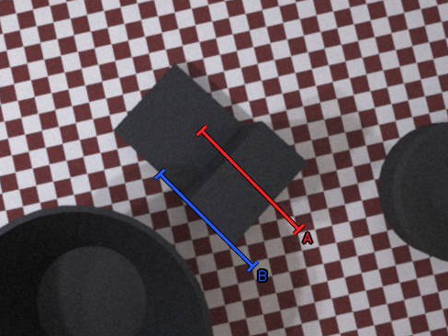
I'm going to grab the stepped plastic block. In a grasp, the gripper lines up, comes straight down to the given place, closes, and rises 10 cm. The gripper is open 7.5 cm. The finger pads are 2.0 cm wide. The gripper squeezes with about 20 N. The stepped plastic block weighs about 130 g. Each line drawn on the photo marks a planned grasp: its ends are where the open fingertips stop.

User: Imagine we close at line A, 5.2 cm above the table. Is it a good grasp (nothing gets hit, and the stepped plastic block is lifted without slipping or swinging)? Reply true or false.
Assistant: true
